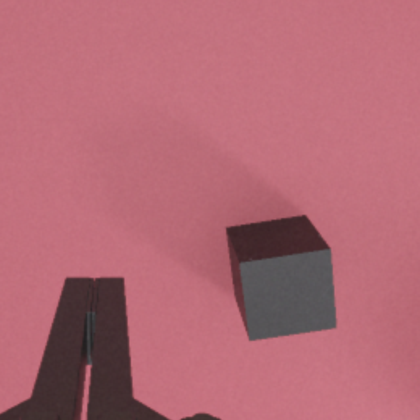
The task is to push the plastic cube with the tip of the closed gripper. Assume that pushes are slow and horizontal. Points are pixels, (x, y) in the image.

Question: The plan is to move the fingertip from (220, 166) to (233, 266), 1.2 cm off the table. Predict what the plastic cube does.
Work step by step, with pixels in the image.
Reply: In the image, it goes mostly down.
The center of mass is at (278, 275). Projected to the push's height, it's at (275, 269).
The push's line passes left of the center of mass.
Pushing down, left of the center of mass, turns it counterclockwise.
Answer: It slides, and turns counterclockwise by about 35° (seen from above).
